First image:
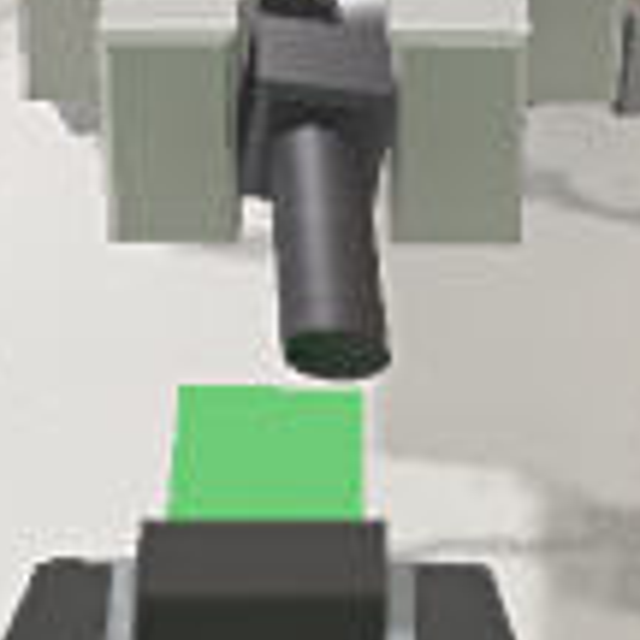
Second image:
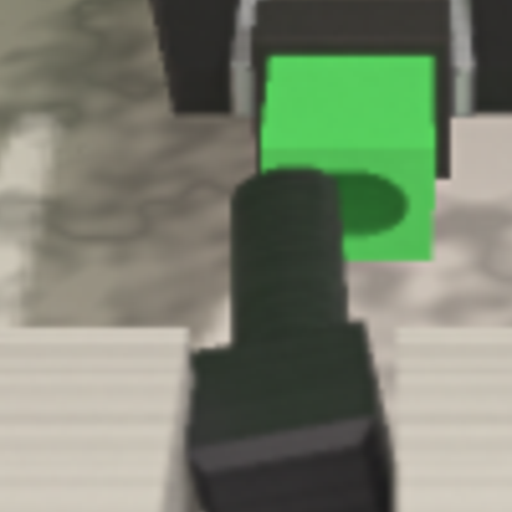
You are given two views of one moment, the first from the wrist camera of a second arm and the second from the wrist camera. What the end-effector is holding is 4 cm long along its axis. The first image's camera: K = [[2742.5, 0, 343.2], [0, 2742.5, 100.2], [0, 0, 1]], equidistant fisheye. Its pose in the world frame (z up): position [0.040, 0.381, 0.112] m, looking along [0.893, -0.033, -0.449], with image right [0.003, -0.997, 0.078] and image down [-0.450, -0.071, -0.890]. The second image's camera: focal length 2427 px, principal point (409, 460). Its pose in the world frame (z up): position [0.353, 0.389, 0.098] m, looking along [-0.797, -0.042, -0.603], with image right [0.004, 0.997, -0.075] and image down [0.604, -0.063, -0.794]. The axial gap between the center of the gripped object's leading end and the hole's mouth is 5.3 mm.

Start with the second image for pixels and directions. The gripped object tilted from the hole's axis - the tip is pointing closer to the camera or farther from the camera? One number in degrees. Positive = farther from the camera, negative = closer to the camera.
0
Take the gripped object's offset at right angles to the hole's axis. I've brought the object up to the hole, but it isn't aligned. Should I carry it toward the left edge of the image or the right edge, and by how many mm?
The right edge, 4.6 mm
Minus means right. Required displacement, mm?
-4.6 mm
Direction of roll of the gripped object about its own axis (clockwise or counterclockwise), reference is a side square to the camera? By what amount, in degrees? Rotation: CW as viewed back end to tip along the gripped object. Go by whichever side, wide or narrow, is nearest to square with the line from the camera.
9 deg counterclockwise
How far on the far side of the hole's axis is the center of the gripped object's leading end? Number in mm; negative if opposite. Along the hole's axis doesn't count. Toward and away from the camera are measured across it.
-3.2
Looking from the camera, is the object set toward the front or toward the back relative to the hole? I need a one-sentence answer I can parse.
It is set toward the front.
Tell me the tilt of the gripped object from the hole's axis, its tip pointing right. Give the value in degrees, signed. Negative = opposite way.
-4
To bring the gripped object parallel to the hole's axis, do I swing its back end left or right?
left
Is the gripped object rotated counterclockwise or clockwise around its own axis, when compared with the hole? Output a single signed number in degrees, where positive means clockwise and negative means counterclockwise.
-10
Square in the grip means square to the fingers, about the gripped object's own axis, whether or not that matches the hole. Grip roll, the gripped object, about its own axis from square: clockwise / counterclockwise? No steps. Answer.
counterclockwise
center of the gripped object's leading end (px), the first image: (335, 355)
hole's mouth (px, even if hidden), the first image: (272, 441)
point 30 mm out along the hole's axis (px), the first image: (283, 210)
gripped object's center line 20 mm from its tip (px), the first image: (321, 203)
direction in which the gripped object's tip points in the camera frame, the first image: [0.05, 0.50, -0.86]
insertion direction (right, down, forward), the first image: [-0.01, 0.50, -0.87]
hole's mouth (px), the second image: (348, 204)
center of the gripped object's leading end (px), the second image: (284, 195)
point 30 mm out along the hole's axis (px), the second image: (338, 427)
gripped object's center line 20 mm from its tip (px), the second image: (290, 340)
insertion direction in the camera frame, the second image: [0.00, -0.56, 0.83]
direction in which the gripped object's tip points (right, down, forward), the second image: [-0.06, -0.56, 0.83]
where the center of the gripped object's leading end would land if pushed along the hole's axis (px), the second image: (287, 161)
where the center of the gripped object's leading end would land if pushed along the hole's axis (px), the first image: (334, 400)
